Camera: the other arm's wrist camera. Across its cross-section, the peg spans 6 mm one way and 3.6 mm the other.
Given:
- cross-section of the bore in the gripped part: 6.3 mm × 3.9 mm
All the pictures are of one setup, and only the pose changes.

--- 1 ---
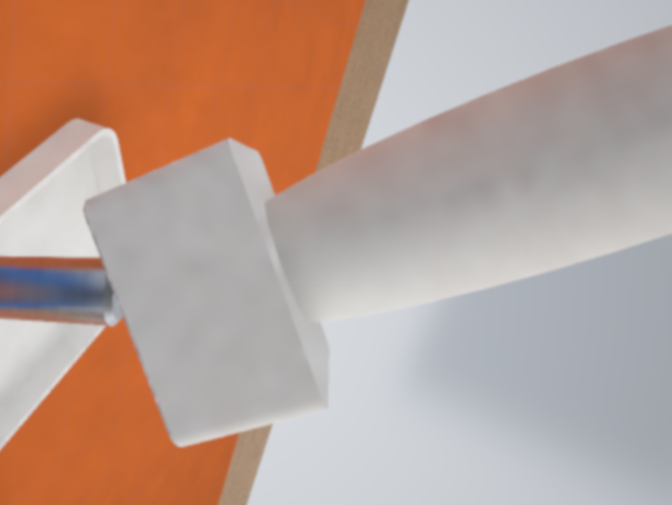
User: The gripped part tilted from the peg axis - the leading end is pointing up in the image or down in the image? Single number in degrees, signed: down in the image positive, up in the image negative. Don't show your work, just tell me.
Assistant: +20
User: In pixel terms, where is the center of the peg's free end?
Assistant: (119, 291)

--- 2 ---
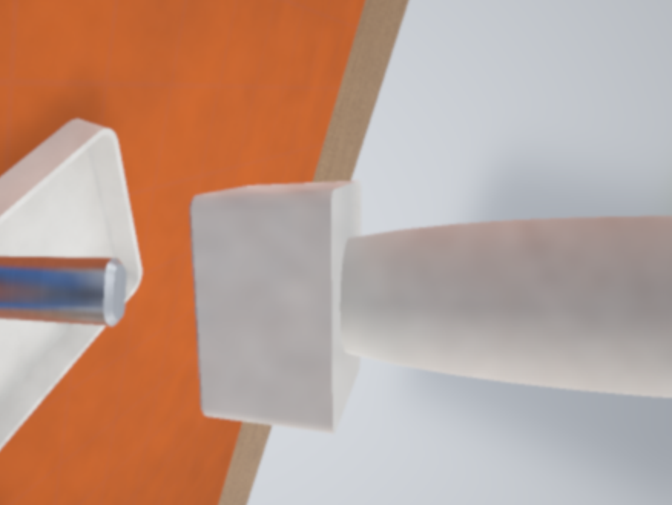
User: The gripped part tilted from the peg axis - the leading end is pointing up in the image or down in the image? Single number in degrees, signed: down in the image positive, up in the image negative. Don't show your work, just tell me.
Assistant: 0
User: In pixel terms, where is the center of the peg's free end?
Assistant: (119, 291)

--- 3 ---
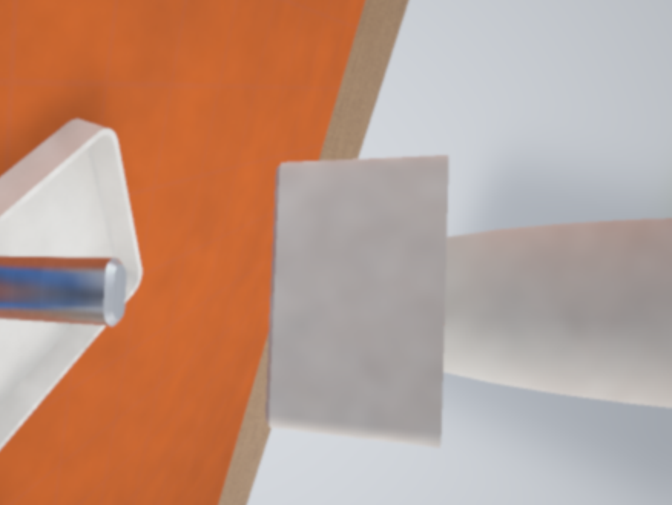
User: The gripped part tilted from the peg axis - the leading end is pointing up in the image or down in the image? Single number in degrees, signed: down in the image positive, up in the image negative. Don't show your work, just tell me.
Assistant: 0
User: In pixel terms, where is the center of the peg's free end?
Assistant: (119, 291)
